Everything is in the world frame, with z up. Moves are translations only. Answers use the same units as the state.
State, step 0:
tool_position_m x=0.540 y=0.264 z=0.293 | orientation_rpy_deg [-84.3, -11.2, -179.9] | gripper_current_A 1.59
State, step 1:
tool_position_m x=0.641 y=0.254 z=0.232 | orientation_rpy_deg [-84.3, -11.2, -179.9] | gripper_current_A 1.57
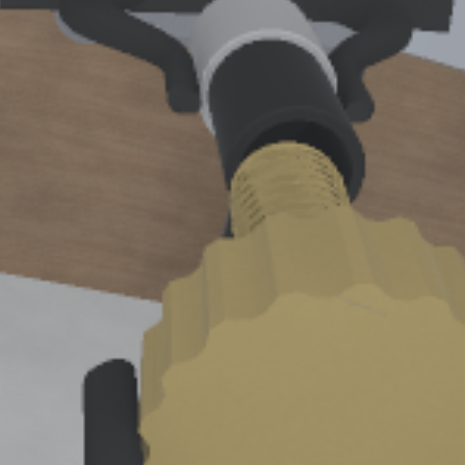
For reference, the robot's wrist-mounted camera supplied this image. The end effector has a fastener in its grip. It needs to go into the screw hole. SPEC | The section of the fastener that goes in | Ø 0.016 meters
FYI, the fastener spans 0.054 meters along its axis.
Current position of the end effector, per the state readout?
x=0.641 y=0.254 z=0.232
